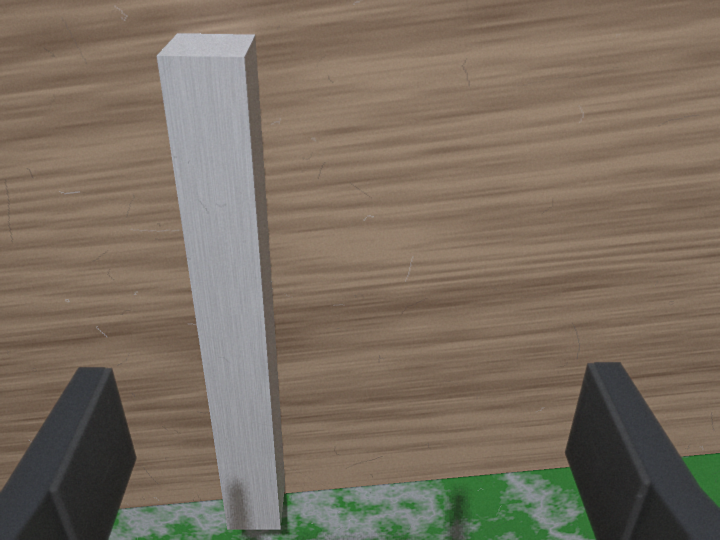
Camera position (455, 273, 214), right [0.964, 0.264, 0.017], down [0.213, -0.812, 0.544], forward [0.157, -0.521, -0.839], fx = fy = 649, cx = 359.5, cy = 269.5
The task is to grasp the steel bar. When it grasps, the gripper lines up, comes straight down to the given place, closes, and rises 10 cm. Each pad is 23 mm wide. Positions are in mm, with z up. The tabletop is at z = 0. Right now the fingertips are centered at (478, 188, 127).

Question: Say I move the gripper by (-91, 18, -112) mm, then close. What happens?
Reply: A finger hits the steel bar on the way in.
